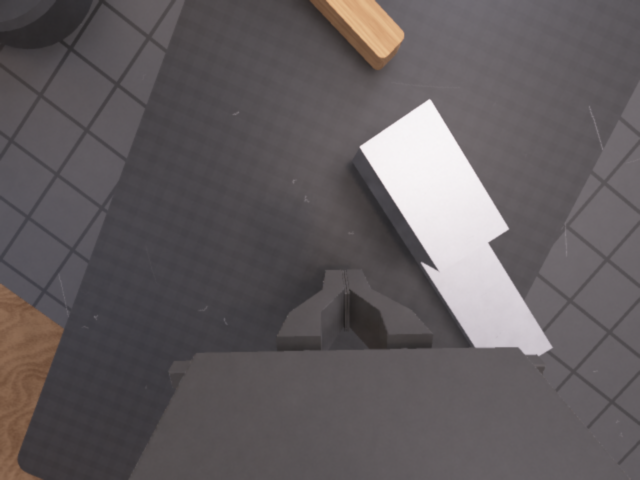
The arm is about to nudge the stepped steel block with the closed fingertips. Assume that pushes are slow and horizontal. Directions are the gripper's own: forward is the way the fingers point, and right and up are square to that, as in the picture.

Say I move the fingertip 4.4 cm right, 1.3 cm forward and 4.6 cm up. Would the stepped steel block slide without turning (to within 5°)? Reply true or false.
false

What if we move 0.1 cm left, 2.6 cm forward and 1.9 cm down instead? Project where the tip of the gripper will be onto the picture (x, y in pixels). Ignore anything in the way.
(339, 292)

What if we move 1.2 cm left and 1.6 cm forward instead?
(321, 274)
